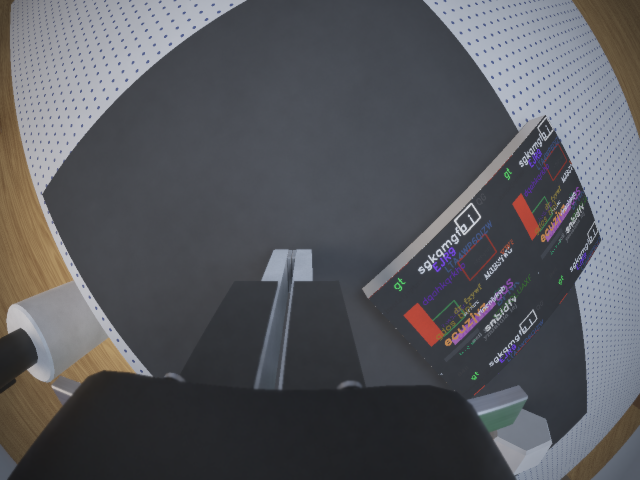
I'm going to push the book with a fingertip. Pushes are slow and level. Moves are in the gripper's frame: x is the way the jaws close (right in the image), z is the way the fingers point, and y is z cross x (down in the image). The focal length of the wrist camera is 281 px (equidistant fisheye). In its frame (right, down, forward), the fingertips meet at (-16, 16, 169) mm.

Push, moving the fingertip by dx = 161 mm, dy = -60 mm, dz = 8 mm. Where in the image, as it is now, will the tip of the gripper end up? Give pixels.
(517, 178)

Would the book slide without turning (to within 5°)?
No.
